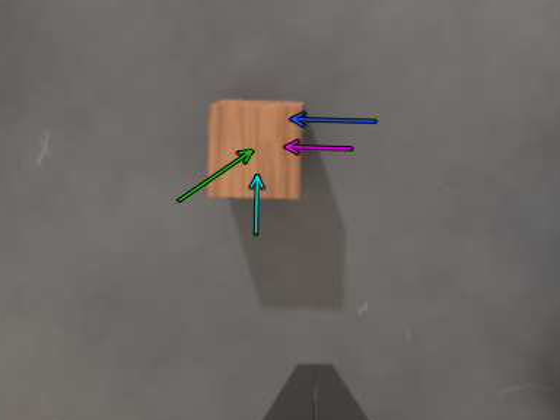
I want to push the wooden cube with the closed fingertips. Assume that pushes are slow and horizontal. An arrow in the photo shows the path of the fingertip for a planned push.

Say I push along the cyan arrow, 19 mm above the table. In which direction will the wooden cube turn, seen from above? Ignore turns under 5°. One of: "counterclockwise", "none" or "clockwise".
none
